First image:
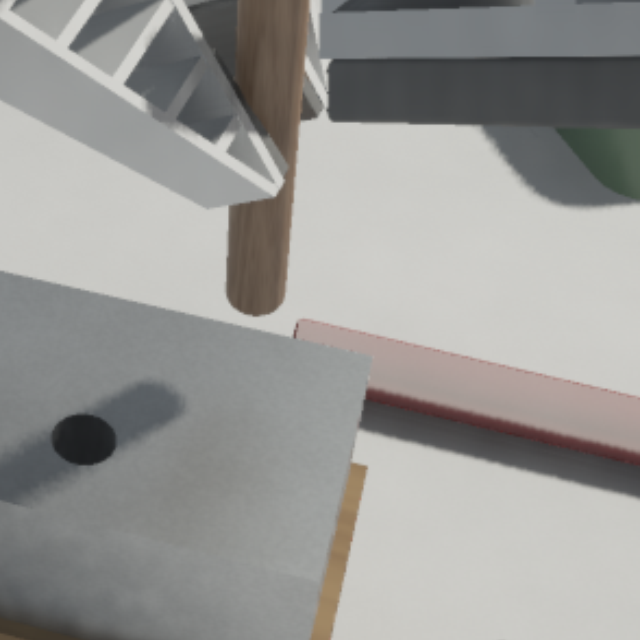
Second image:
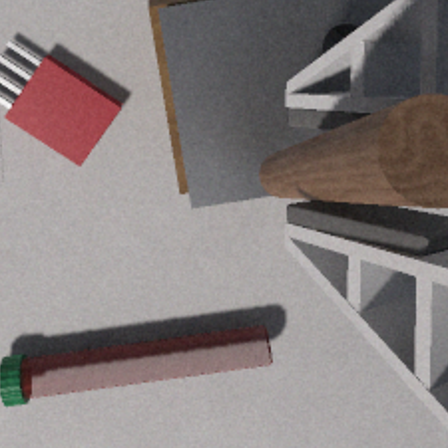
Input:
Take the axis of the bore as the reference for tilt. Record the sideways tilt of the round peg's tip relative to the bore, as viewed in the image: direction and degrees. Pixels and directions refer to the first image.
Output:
Right, 3°
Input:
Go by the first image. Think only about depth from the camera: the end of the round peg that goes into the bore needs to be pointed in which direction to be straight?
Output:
Toward the camera
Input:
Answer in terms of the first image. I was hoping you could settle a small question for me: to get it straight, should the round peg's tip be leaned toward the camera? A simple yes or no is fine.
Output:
Yes
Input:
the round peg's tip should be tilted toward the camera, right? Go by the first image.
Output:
yes
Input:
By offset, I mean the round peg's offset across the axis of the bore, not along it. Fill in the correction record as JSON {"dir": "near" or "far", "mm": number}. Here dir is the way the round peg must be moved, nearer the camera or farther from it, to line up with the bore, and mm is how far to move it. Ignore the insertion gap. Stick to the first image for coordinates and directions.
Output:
{"dir": "near", "mm": 16.8}
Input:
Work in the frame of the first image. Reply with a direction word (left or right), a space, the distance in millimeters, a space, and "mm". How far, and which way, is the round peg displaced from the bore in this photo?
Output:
right 20.6 mm
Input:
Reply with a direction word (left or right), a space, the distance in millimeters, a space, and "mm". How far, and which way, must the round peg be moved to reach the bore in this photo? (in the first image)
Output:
left 20.6 mm
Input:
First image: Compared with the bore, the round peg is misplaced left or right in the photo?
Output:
Right
